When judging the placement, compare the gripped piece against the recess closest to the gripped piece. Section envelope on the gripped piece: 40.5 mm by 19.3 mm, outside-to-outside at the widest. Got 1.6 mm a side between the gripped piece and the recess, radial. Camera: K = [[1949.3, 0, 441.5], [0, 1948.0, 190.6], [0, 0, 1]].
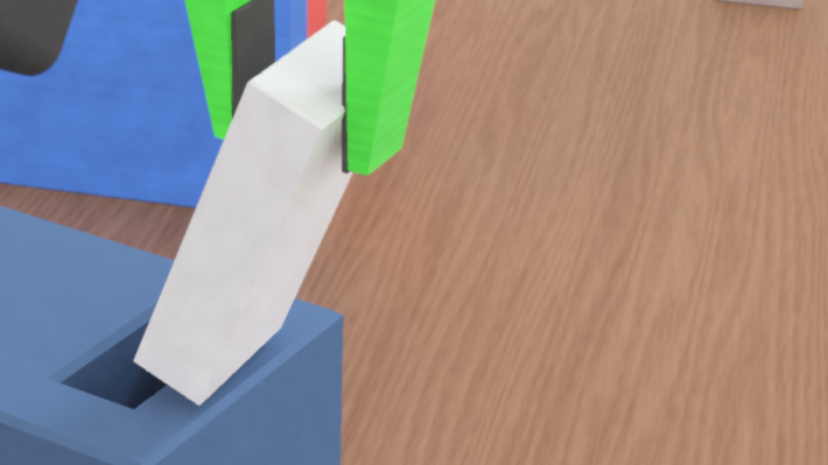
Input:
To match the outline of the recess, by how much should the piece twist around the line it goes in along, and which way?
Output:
Clockwise, 5°.
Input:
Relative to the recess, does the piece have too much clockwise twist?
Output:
No.
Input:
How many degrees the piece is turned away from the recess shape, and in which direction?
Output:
5° counterclockwise
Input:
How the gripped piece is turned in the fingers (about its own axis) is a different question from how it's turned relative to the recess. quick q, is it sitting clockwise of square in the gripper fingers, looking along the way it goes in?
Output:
no
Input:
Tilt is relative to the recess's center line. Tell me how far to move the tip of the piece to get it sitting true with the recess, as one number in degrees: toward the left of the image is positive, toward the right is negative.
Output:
-18°
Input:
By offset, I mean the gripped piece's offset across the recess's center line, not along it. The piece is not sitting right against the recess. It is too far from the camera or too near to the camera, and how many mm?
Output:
Too near to the camera, by 10 mm.
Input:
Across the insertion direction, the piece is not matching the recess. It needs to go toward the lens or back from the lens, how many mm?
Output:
Back from the lens, 10 mm.
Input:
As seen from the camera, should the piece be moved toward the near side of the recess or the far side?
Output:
far
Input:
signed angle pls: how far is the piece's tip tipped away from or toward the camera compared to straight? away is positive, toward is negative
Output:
+13°
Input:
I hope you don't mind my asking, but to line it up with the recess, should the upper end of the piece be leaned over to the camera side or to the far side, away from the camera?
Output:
Far side
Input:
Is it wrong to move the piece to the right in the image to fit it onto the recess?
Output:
Yes
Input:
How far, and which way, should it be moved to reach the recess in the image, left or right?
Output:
15 mm left
